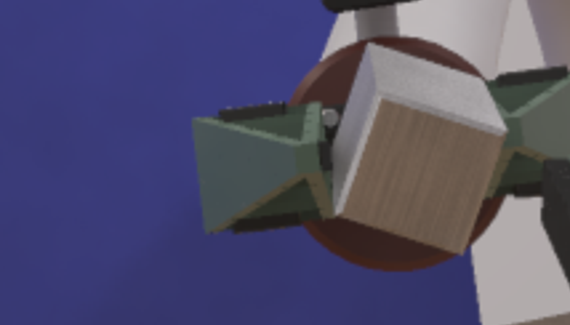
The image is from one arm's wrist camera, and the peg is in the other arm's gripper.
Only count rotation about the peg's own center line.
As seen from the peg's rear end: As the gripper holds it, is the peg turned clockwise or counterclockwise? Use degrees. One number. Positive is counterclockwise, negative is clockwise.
26
